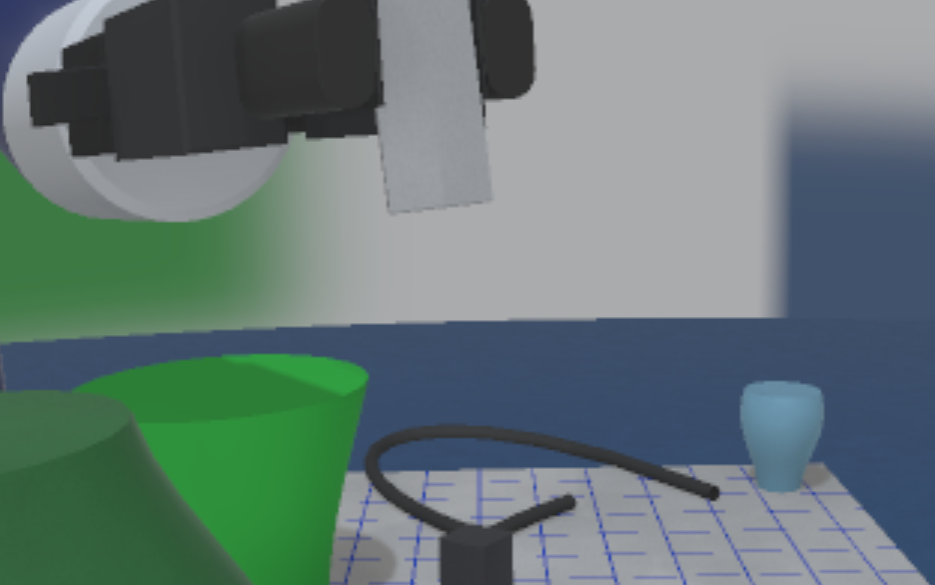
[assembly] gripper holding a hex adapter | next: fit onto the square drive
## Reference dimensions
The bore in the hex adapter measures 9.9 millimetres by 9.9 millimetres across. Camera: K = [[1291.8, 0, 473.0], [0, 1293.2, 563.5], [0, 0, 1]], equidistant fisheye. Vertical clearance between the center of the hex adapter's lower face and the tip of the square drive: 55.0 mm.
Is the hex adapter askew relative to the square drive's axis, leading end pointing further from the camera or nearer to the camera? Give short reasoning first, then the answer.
If it were straight, the hex adapter would be seen about 85° from end-on
It's seen about 91° from end-on
Its tail end leans 91 - 85 = 6° further from the camera, so its leading end points nearer to the camera
=> nearer
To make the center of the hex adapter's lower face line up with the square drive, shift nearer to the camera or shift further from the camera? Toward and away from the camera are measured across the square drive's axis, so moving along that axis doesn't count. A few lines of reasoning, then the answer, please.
Leading end at (439, 208), square drive at (475, 535)
Gap along the axis ≈ 55.0 mm
Pushed straight on, it lands at (450, 525)
Its miss has a component of 10.3 px further from the camera
Scale that way ≈ 1.88 px/mm
Offset = 10.3 / 1.88 = 5.5 mm
=> nearer
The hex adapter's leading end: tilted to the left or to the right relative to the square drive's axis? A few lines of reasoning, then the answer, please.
Leading end at (439, 208)
30 mm back along its center line: (417, 29)
If it were straight, that would be at (434, 26)
The difference has a component of 17.5 px to the left
At about 6.18 px/mm, that's 17.5 / 6.18 = 2.8 mm
Its tail end leans asin(2.8 / 30) = 5° that way, so its leading end points to the right
=> right
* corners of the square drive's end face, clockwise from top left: (436, 538), (468, 523), (514, 532), (482, 548)
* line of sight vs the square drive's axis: 71°
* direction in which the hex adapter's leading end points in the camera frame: [0.12, 0.96, 0.26]
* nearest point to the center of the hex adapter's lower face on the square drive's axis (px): (466, 209)
